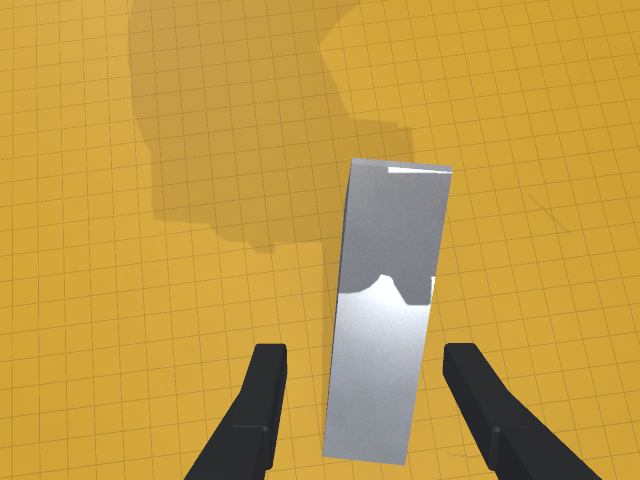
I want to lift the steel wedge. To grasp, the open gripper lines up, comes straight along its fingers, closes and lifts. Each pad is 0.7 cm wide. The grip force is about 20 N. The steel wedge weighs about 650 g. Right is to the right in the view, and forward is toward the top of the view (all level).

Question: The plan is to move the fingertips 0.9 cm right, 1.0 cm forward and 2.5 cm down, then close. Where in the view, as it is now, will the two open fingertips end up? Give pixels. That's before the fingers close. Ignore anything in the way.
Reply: (322, 320) and (448, 319)

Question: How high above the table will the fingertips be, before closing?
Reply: 3.3 cm

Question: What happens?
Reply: The fingers miss it, and close on air.
